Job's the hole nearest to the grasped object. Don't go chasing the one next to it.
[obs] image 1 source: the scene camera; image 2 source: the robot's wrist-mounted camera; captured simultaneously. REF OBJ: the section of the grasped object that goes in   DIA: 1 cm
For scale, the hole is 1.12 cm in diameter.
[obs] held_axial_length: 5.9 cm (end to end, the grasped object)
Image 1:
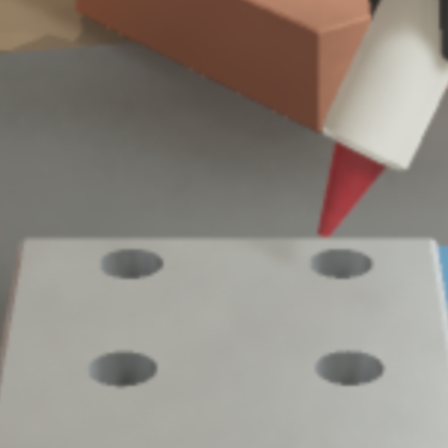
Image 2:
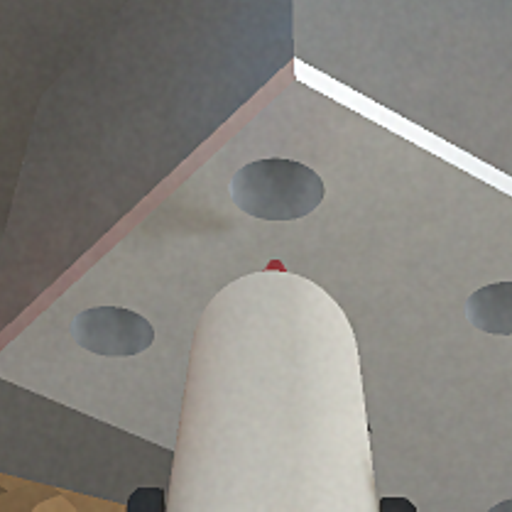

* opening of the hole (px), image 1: (340, 263)
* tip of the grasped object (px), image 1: (322, 236)
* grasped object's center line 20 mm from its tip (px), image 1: (372, 129)
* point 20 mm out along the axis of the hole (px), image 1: (342, 157)
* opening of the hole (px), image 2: (276, 190)
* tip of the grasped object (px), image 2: (275, 268)
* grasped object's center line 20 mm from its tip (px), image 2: (273, 383)
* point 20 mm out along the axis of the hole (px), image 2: (276, 385)
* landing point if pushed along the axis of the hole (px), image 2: (275, 213)
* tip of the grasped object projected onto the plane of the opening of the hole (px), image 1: (321, 269)
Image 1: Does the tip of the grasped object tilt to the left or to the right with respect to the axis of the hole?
left
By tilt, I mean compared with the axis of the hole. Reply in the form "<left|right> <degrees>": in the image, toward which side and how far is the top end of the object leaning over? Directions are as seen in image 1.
right 24.8
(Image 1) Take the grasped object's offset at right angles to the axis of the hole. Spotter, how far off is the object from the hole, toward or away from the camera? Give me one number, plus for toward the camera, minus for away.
+2 mm
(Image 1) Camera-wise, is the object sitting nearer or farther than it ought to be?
nearer
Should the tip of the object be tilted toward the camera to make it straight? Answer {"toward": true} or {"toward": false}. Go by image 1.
{"toward": false}
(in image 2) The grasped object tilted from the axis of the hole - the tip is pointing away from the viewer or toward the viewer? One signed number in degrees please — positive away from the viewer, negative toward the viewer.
33.0
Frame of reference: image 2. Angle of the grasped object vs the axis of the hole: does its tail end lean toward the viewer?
yes
